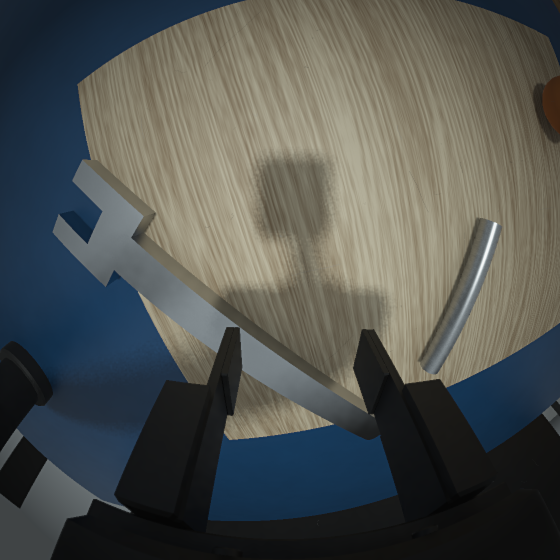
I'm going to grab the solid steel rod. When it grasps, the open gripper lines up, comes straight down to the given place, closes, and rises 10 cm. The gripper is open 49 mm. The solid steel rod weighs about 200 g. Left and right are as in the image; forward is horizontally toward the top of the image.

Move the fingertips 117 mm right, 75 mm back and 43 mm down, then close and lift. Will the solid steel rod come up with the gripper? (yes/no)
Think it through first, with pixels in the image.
Open fingertips: [408, 385] and [454, 377]
Their height above the table: 7 mm
Way in: clear.
Between the pads: nothing. They close 6 mm to the side of it.
Answer: no
